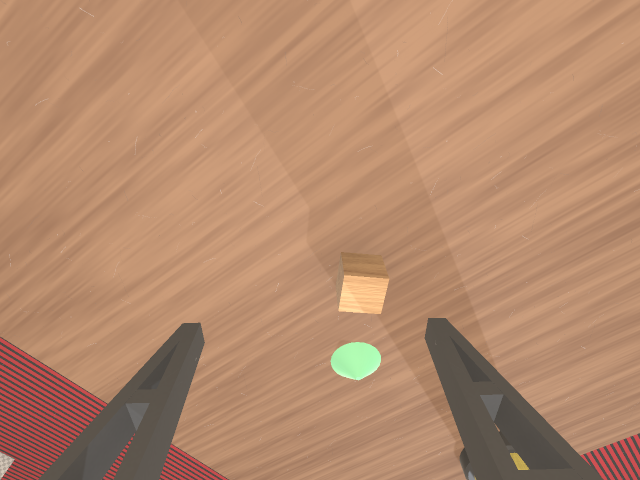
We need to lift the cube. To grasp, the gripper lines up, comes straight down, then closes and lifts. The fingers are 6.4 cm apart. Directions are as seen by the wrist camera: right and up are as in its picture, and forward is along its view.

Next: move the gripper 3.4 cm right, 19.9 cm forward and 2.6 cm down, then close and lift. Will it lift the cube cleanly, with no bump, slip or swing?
No.
